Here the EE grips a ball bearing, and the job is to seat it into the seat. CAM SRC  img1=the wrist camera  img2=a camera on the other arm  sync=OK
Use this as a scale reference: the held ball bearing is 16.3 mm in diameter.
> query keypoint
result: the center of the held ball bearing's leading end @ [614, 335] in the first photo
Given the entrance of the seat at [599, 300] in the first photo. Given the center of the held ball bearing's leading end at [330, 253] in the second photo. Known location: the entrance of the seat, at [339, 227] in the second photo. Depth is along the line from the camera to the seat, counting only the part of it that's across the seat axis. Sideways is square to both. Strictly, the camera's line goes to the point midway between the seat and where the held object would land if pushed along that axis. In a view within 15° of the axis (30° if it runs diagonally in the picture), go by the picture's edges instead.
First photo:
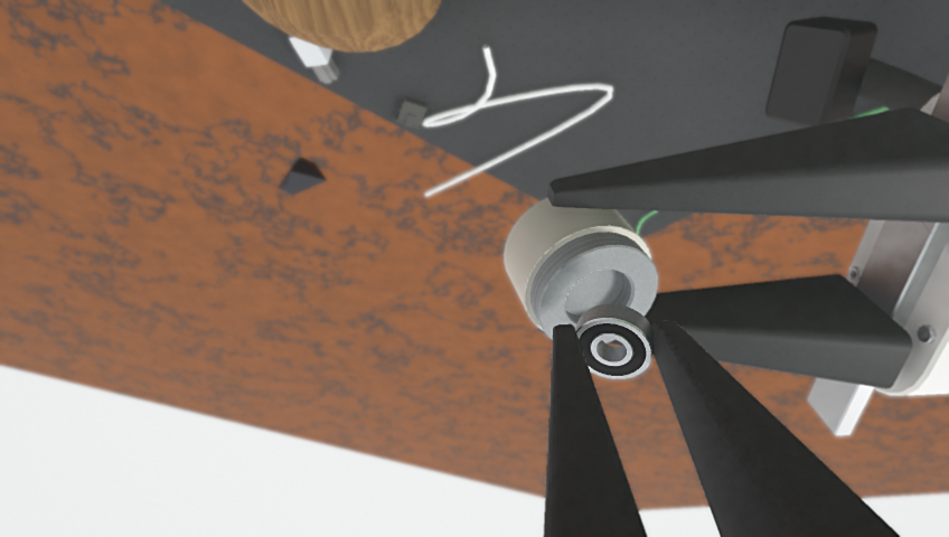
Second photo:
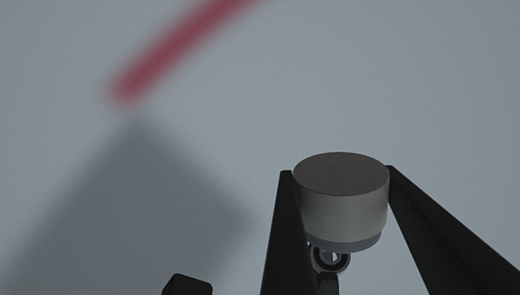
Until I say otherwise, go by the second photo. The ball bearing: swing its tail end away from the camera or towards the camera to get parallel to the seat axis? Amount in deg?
32° towards

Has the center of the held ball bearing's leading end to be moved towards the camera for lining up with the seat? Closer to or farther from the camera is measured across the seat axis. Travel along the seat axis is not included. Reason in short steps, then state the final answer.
The second photo: leading end at [330, 253], seat at [339, 227]
The first photo: leading end at [614, 335], seat at [599, 300]
Let g be the gap along the axis, d the offset away from the second photo's camera, and s the offset to the right in the second photo
s ≈ -3.6 mm
In the second photo it looks 10.7 mm out along the axis: 0.81 g - 0.59 d - 0.01 s = 10.7
In the first photo it looks -1.4 mm across the axis (right is positive): -0.92 d - 0.39 s = -1.4
Solving: g = 15.4 mm, d = 3.0 mm
Answer: yes

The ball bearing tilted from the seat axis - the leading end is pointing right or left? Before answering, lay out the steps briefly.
Leading end at [330, 253]
10 mm back along its center line: [328, 261]
If it were straight, that would be at [330, 272]
The difference has a component of 2.2 px left
At about 2.4 px/mm, that's 2.2 / 2.4 = 0.9 mm
Its tail end leans asin(0.9 / 10) = 5° that way, so its leading end points right
Answer: right
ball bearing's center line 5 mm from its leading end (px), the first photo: [611, 350]
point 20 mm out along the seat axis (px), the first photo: [637, 357]
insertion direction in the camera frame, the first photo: [-0.24, -0.55, 0.80]
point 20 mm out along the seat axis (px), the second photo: [339, 268]
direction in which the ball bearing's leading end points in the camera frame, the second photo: [-0.09, -0.57, -0.82]
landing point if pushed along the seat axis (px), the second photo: [330, 222]
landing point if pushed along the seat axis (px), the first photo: [586, 292]
